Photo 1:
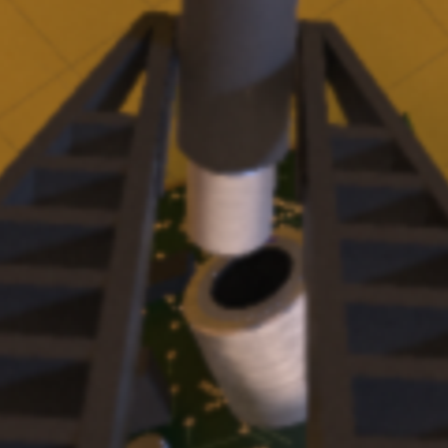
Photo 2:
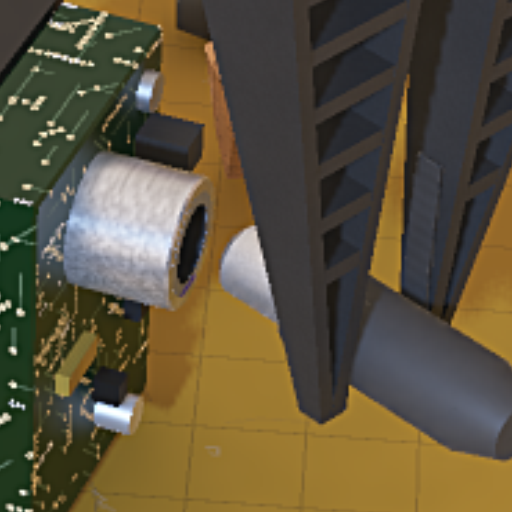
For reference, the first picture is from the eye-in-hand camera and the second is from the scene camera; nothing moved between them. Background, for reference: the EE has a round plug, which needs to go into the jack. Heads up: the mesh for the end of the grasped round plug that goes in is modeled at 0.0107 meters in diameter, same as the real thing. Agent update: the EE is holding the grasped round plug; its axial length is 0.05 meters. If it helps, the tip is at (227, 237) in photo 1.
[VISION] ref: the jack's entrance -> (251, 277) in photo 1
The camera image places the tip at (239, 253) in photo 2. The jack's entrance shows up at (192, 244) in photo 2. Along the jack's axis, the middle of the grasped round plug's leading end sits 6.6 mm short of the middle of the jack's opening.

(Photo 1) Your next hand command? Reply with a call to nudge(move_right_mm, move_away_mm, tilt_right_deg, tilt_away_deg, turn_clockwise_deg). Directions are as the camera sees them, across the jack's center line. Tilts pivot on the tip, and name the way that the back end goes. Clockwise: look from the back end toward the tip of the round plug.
nudge(0.6, -0.1, -23, 7, 0)
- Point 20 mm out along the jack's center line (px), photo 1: (192, 149)
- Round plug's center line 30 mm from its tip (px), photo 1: (238, 23)
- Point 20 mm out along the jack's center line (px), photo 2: (330, 280)
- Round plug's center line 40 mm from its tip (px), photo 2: (458, 392)
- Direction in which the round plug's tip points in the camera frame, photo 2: [-0.73, -0.47, 0.49]
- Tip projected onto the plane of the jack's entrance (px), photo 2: (193, 241)
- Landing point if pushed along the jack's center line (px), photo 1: (246, 279)
